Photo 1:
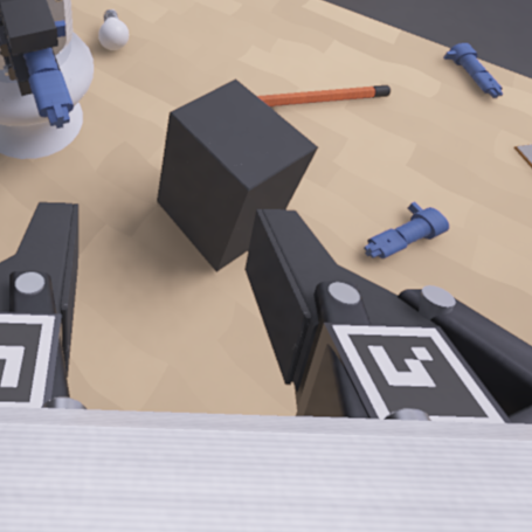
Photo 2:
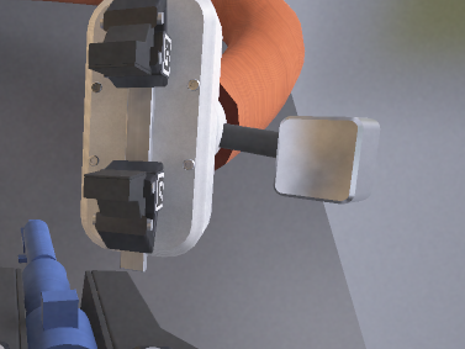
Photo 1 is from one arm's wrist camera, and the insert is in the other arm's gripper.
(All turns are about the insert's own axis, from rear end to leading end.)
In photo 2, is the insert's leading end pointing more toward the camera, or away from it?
away
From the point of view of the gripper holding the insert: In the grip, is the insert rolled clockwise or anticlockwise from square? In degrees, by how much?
5° anticlockwise
